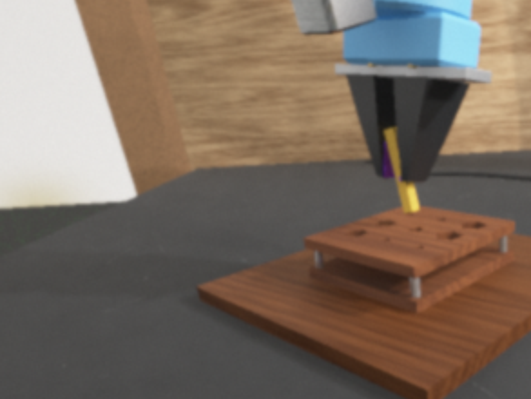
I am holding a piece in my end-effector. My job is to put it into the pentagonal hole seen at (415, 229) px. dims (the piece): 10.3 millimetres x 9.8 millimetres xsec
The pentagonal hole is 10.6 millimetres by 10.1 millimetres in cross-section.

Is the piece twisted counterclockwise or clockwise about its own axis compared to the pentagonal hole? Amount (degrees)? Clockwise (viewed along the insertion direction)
Hard to tell from this view: probably between 25° clockwise and 30° counterclockwise. I'd look again from closer, or from another side.
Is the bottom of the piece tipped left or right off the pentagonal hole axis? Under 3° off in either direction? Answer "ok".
Right
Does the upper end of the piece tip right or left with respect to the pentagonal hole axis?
Left
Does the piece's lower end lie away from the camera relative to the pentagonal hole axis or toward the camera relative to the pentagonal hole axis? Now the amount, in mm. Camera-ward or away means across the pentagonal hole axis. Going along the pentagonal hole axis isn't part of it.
Hard to tell from this view: probably between 0.0 mm and 18.0 mm away. A closer look or another angle would help.
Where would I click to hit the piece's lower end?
(411, 211)
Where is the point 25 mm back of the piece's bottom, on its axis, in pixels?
(402, 173)
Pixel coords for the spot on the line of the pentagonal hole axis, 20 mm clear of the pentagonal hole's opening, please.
(413, 198)
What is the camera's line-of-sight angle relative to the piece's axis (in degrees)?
85
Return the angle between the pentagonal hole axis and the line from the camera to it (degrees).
74
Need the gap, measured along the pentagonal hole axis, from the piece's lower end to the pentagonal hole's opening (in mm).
8.5
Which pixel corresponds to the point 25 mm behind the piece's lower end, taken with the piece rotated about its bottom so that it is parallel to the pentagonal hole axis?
(408, 173)
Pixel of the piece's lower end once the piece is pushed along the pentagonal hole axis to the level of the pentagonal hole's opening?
(412, 224)
